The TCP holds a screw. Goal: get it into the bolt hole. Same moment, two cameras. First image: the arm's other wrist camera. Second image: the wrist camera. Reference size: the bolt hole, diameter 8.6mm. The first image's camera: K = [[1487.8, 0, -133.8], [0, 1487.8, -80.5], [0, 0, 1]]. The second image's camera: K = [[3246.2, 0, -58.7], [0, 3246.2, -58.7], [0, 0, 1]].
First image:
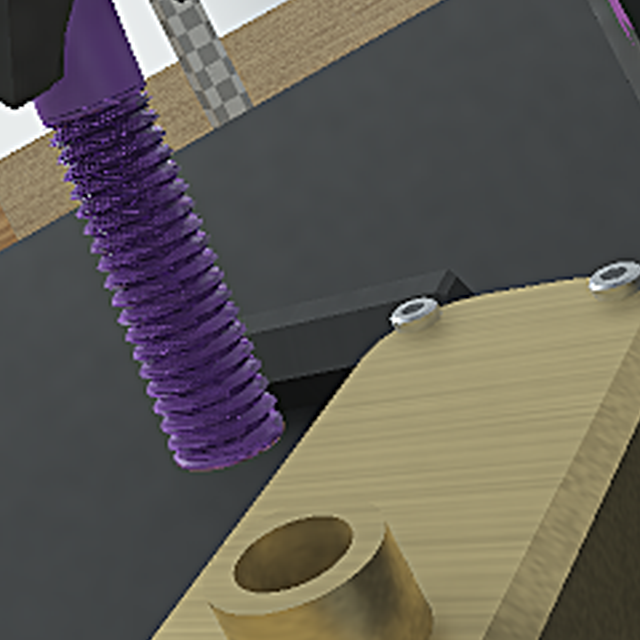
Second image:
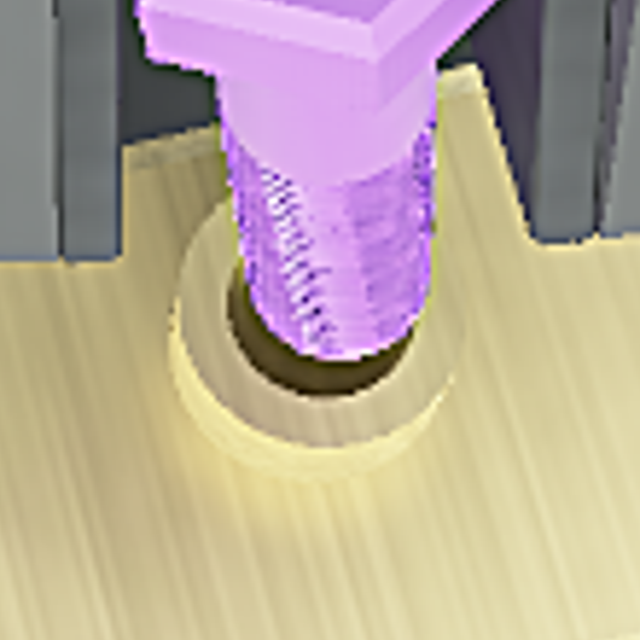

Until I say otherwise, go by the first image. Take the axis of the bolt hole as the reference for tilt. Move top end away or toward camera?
toward

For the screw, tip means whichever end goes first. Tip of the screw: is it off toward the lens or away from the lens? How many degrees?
Toward the lens, 4°
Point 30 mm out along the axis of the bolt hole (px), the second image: [393, 83]

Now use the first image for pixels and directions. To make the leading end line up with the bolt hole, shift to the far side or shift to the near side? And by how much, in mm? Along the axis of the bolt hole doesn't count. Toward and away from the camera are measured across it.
Near side, 0.6 mm
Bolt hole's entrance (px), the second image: [321, 305]
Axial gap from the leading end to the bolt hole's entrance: 8.0 mm

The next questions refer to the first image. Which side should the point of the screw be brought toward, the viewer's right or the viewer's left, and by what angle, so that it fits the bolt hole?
The viewer's right, 5°

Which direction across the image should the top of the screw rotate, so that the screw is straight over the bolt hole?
Left
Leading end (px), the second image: [338, 272]
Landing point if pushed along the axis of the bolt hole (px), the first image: [284, 552]
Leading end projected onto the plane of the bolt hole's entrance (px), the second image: [322, 322]
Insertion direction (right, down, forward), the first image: [0.45, 0.89, -0.02]
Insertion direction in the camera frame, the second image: [0.02, 0.38, 0.93]
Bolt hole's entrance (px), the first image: [292, 553]

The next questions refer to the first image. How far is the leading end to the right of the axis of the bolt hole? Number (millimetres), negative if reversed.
-0.5
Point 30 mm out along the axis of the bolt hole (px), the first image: [91, 152]
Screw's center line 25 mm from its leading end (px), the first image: [92, 99]
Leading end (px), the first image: [230, 446]

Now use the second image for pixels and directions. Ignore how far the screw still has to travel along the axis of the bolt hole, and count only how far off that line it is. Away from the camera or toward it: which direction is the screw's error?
Toward the camera.

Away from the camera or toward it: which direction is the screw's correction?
Away from the camera.
